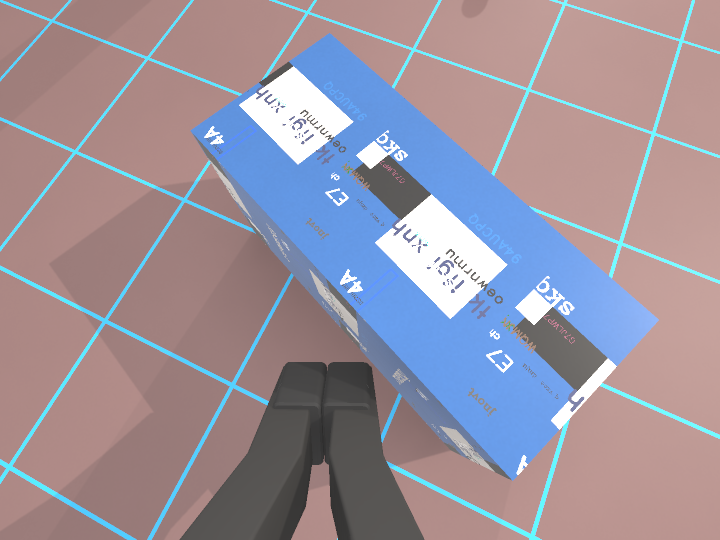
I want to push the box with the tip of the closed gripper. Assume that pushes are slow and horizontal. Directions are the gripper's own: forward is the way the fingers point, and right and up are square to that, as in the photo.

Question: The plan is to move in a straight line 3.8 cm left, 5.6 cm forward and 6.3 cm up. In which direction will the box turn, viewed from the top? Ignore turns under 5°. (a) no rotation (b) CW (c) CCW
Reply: b

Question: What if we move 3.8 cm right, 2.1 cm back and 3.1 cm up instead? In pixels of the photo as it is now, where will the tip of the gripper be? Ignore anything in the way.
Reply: (516, 330)

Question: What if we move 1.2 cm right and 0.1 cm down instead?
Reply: (375, 395)

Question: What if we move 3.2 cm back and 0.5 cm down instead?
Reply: (315, 514)
